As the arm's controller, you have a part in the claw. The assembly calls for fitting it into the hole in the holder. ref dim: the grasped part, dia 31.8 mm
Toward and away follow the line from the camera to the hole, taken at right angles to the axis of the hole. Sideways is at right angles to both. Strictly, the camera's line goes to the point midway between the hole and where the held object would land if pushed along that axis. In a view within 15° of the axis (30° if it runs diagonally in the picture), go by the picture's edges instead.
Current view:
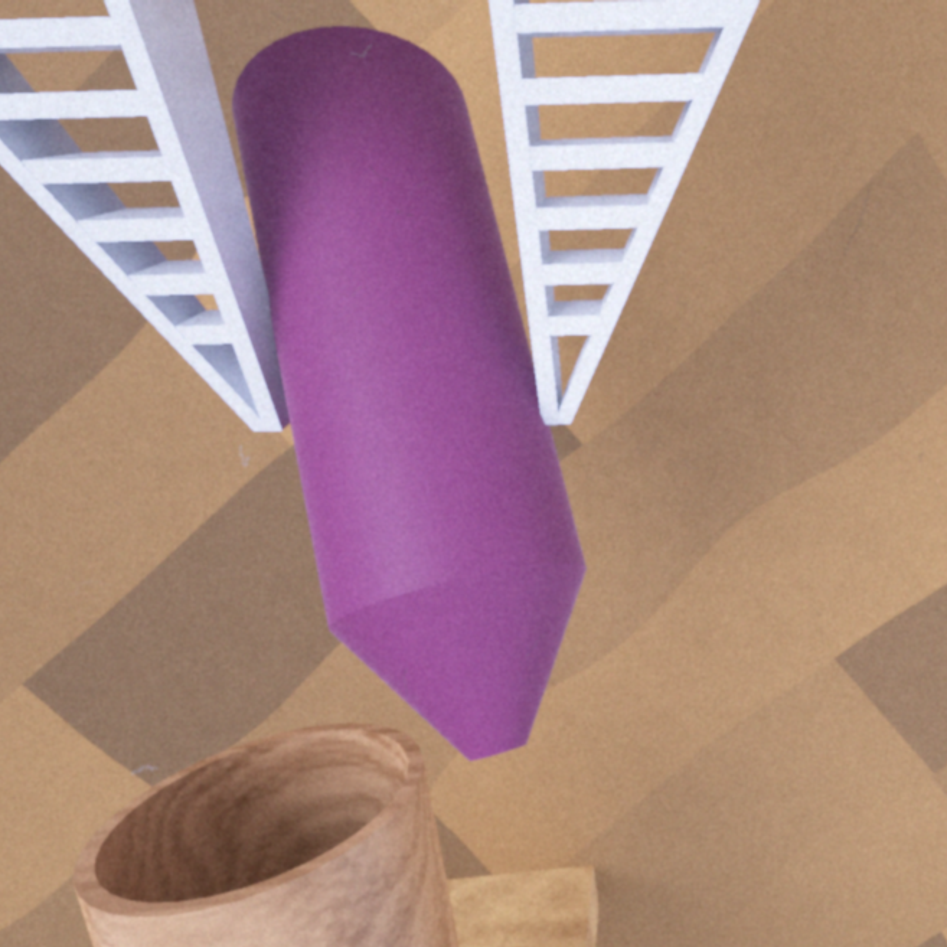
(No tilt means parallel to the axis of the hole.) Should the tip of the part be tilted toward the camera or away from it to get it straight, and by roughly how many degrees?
Away from the camera, 25.4°
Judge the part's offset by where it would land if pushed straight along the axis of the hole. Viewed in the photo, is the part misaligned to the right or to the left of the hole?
Right
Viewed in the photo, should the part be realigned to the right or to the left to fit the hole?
Left
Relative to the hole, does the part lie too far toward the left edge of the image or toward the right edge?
It lies too far toward the right edge.
